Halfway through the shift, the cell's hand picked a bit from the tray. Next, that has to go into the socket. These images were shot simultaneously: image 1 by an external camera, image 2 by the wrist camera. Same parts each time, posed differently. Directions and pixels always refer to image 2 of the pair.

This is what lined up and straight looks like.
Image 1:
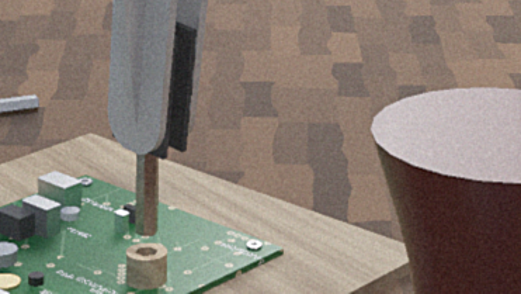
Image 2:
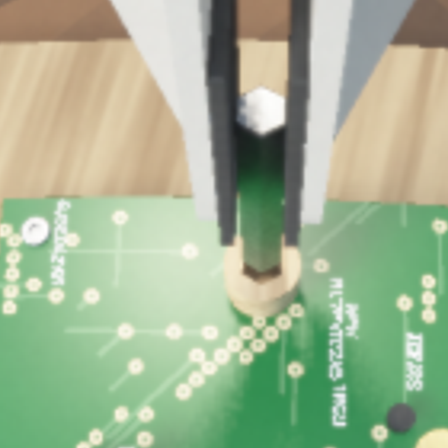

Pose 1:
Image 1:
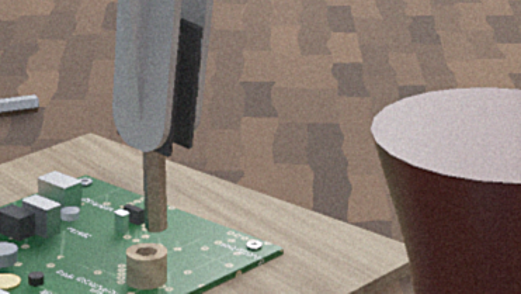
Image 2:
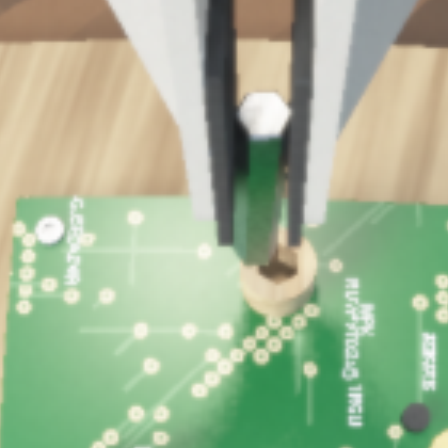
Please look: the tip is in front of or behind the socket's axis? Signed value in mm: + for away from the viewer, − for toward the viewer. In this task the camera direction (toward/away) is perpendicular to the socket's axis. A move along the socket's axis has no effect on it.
0.3
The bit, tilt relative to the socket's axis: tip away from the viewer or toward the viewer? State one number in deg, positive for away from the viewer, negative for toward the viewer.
1.2
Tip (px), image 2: (254, 248)
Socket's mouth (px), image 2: (278, 263)
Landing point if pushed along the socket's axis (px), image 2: (255, 261)
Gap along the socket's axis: 5.0 mm
